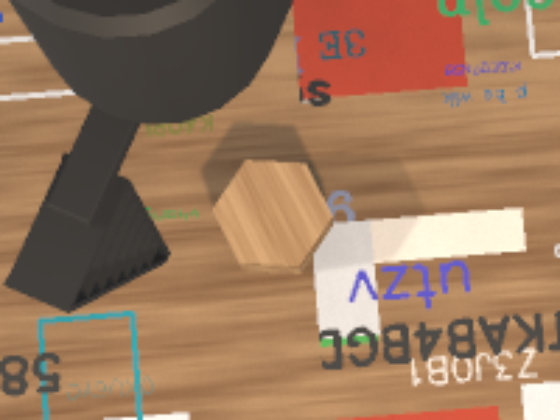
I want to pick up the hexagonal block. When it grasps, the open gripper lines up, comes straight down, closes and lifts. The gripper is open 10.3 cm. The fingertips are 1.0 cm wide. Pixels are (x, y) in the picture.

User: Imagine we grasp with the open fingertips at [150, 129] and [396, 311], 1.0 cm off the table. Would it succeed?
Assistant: Yes
